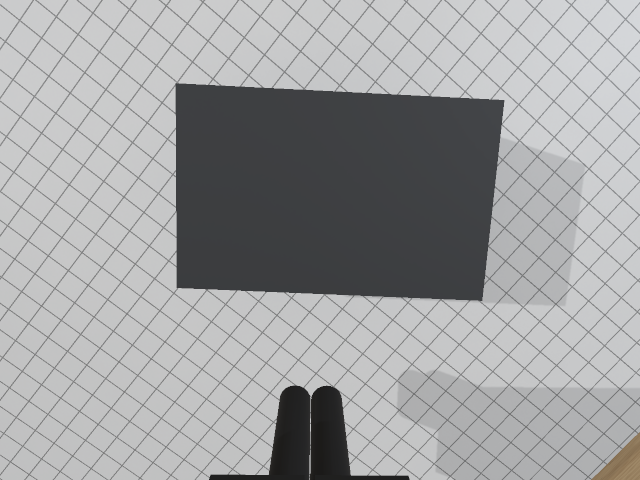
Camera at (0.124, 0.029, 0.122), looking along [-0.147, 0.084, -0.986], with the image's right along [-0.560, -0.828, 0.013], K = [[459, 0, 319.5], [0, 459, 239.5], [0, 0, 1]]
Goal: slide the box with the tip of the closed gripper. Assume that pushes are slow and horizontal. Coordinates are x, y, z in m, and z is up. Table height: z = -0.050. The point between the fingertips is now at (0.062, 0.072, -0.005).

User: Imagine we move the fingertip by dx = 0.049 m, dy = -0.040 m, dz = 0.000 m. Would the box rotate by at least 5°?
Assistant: No.

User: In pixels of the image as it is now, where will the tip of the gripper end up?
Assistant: (331, 207)

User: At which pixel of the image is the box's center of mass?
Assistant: (331, 190)

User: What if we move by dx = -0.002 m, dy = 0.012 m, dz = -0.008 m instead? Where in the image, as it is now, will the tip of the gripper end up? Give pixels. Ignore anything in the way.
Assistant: (284, 427)

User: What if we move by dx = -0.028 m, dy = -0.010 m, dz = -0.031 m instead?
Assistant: (374, 413)

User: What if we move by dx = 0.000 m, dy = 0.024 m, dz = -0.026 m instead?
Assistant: (255, 411)
